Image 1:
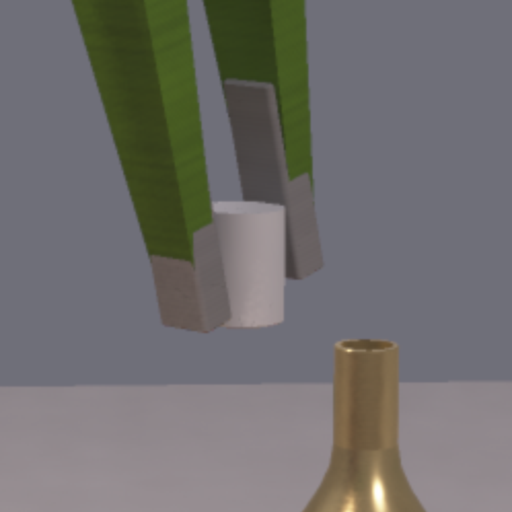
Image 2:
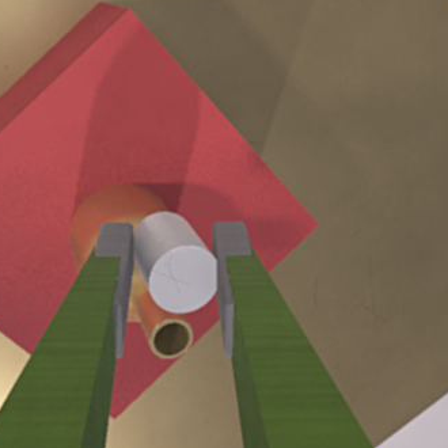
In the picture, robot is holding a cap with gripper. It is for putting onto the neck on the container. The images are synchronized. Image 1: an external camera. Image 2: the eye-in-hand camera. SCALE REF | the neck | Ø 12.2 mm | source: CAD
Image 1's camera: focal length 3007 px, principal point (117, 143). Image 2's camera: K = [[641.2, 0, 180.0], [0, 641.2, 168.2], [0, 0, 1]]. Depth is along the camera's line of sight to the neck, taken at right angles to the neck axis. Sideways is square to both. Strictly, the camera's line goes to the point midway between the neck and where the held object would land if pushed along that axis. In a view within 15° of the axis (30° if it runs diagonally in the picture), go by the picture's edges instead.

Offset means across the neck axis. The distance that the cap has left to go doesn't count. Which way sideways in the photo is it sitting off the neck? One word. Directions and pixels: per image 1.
left

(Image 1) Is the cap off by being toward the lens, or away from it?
Away from the lens, 17.0 mm.
